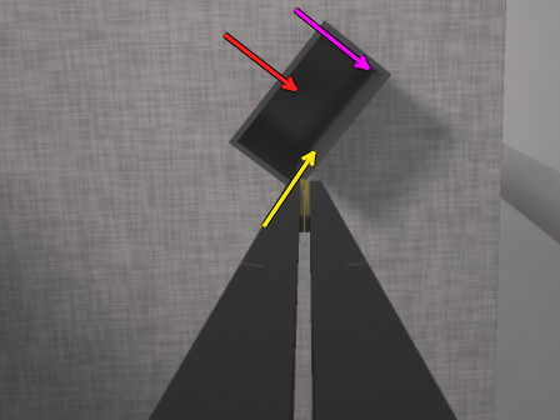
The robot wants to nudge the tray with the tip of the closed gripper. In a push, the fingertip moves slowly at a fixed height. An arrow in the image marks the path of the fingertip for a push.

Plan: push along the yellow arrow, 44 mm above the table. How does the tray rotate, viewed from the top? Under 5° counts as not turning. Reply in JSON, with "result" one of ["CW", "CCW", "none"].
{"result": "CCW"}

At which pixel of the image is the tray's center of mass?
(309, 100)

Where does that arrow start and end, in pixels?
From (264, 225) to (313, 152)
